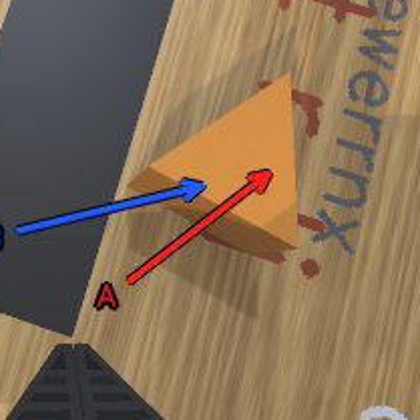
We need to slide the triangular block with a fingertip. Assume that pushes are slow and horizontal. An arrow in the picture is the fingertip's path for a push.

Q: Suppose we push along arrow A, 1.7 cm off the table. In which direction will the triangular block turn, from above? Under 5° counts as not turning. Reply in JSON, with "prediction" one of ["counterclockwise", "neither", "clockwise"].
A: {"prediction": "counterclockwise"}
